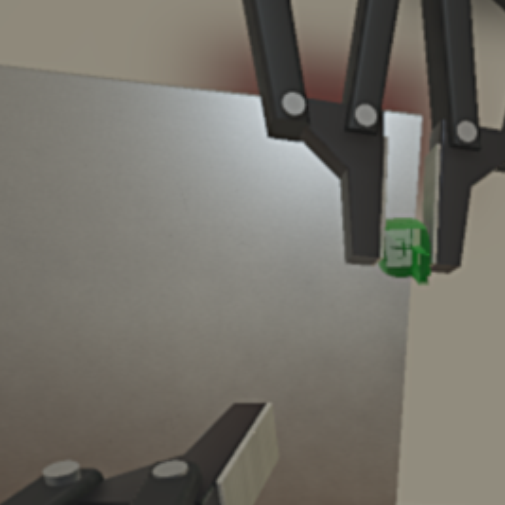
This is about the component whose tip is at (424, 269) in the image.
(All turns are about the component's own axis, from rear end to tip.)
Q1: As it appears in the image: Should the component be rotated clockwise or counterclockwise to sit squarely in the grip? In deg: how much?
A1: Clockwise, 10 degrees
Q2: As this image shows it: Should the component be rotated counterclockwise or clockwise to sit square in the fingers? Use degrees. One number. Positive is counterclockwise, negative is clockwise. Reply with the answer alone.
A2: -10
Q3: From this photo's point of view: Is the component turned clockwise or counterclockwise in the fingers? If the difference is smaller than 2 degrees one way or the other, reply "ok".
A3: Counterclockwise
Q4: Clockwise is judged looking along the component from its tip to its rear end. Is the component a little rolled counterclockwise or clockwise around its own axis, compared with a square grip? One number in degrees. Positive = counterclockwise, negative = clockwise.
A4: 10
